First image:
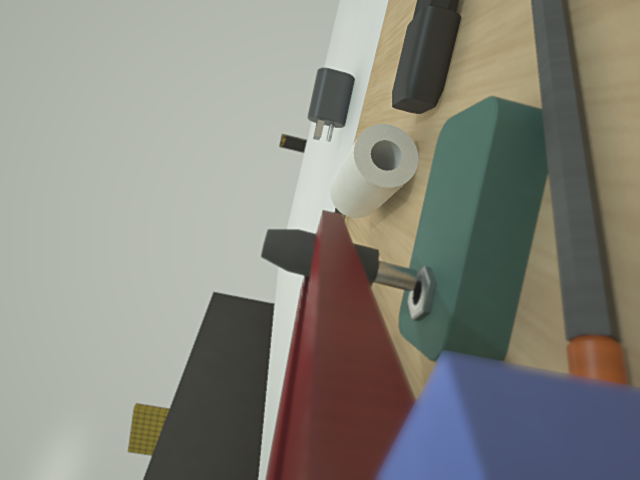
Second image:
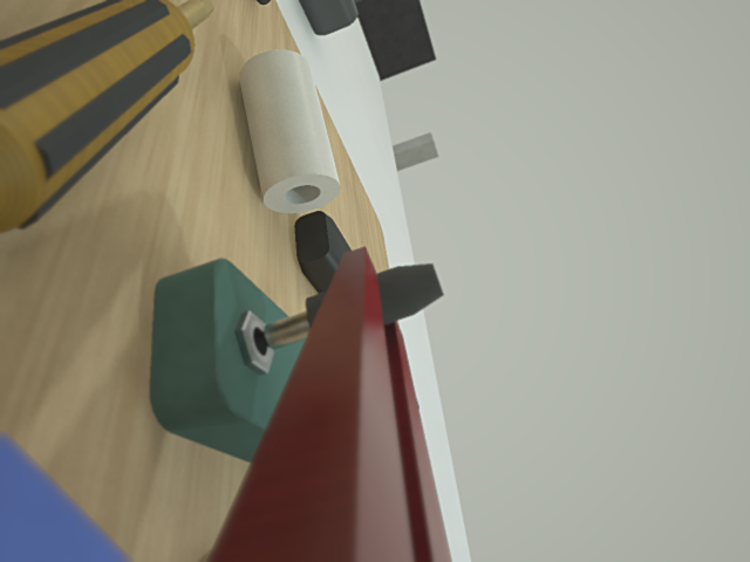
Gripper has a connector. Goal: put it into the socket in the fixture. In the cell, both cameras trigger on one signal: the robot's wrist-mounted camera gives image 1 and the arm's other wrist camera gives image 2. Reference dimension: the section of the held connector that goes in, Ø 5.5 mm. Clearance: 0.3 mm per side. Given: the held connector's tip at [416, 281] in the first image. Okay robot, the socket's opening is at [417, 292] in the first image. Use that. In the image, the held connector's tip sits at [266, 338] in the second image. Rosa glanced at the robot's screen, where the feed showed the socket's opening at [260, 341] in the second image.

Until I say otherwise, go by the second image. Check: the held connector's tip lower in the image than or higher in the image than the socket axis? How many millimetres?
0.2 mm higher

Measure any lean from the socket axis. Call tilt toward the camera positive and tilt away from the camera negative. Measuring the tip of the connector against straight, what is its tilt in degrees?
+4°

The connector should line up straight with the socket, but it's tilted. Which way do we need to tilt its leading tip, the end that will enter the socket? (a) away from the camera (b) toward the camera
a

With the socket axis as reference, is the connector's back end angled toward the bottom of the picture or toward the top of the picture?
up

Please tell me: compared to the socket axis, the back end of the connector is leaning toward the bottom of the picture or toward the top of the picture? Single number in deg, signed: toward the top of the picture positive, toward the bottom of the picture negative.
2

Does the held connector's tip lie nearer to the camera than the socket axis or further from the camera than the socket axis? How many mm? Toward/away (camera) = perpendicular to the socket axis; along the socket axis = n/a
3.0 mm further

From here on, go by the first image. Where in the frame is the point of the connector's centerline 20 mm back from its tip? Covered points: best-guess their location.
[336, 261]

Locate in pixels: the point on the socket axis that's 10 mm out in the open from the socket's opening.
[377, 284]

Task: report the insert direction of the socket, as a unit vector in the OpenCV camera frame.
[0.97, 0.21, 0.12]

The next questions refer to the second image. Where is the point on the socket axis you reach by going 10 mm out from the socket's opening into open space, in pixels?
[305, 327]

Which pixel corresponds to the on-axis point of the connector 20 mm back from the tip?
[356, 307]

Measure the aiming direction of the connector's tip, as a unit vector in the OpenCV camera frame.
[-0.94, 0.33, 0.11]

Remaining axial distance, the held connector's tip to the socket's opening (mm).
0.3 mm

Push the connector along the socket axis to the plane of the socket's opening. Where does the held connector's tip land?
[265, 339]

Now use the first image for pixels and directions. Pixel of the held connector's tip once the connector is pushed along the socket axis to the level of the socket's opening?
[417, 281]

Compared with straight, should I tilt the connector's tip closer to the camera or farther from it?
Farther from the camera.

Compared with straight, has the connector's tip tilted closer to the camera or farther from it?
Closer to the camera.
